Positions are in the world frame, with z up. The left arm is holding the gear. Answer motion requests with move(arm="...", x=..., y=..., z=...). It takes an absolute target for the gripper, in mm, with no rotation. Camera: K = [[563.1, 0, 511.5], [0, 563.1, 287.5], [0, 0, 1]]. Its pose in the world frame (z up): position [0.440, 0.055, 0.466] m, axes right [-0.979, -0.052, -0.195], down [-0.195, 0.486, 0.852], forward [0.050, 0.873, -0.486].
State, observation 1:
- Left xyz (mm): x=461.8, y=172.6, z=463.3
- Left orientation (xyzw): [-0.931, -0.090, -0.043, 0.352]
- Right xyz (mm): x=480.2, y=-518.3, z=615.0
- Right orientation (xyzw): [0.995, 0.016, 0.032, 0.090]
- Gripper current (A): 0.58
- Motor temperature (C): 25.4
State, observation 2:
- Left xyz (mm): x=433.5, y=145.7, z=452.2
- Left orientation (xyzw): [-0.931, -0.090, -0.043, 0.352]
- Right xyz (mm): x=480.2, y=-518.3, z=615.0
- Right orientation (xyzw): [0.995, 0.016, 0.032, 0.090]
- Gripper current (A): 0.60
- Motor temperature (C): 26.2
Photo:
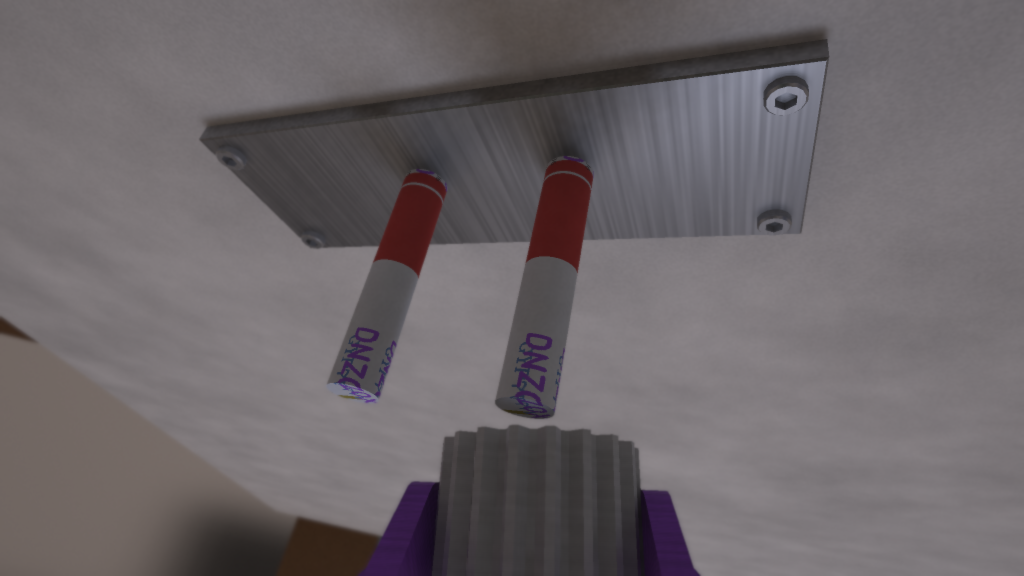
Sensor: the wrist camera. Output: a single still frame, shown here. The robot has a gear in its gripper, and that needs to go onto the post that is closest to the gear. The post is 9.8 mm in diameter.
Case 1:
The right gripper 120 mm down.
move(arm="right", x=480.2, y=-518.3, z=495.0)
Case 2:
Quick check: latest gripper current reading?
0.60 A
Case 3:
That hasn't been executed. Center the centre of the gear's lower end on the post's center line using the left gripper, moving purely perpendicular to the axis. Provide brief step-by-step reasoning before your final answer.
Now at x=433.5, y=145.7, z=452.2
Move by x=3.4, y=1.2, z=0.0
x: 433.5 + 3.4 = 436.9
y: 145.7 + 1.2 = 146.9
z: 452.2 + 0.0 = 452.2
So: move(arm="left", x=436.9, y=146.9, z=452.2)
